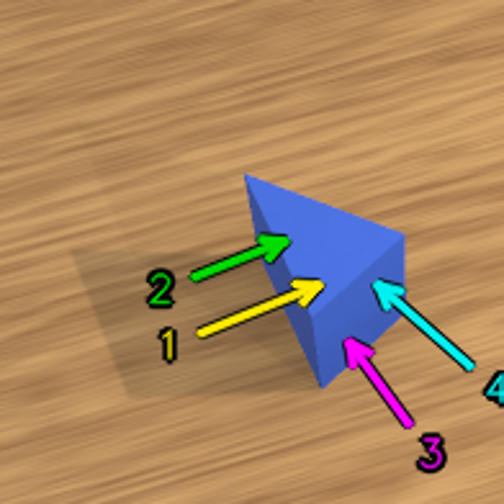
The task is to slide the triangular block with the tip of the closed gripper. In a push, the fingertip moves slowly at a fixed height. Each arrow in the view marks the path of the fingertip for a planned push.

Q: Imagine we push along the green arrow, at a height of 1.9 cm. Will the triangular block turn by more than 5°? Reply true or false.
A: true

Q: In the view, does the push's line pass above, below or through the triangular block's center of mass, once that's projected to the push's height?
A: Above it

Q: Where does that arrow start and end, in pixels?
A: From [194, 277] to [284, 241]
